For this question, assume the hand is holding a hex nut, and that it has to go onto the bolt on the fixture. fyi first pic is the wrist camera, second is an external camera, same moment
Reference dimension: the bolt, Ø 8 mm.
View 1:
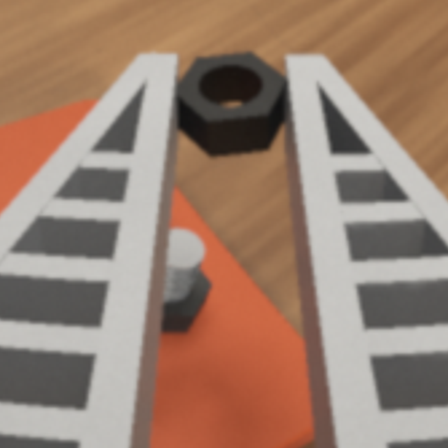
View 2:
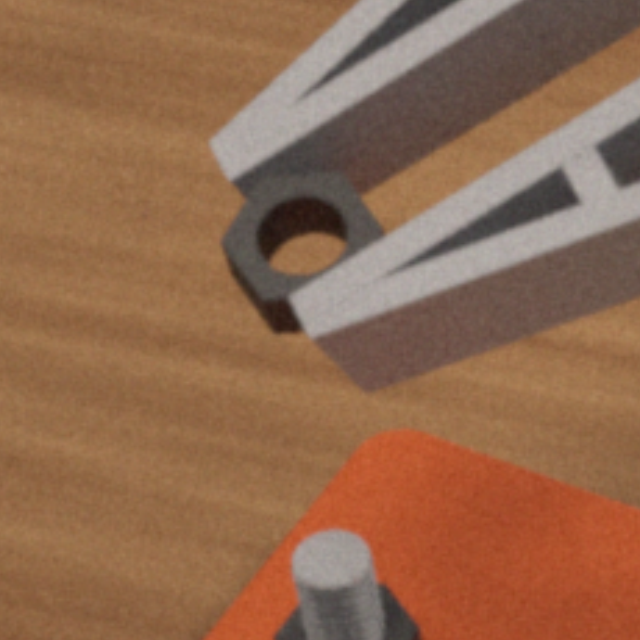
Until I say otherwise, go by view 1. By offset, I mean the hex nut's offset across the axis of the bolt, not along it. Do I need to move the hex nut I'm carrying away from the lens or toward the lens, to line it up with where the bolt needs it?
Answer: I need to move it away from the lens.

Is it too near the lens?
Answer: Yes

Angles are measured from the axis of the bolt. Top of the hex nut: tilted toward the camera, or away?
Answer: Away

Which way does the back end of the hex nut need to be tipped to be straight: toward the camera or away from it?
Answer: The back end needs to be tipped toward the camera.

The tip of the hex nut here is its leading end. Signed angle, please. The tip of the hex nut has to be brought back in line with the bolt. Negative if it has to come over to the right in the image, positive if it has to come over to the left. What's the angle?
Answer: 15°

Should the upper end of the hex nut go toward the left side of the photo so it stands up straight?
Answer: No

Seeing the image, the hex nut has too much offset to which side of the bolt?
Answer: The right

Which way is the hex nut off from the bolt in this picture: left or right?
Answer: right

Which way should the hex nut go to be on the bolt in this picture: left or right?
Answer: left
